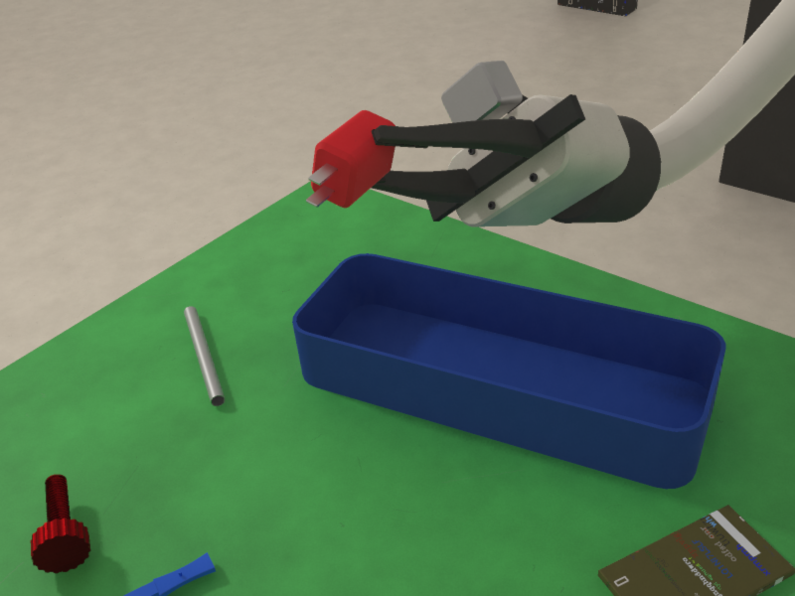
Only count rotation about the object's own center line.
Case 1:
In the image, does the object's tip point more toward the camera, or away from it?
toward
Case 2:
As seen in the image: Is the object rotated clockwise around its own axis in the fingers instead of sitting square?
no
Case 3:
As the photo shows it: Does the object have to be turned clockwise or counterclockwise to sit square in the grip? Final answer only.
clockwise
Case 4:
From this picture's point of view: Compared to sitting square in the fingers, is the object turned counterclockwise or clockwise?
counterclockwise
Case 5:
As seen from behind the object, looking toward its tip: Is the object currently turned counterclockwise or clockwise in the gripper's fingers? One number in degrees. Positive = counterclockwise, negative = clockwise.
-31.7
